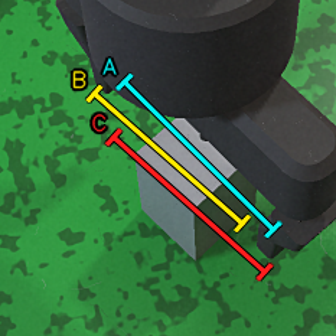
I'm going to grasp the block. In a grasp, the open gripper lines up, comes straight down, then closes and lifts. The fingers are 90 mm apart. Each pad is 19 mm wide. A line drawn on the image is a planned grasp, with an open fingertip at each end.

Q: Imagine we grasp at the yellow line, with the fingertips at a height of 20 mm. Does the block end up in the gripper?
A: Yes
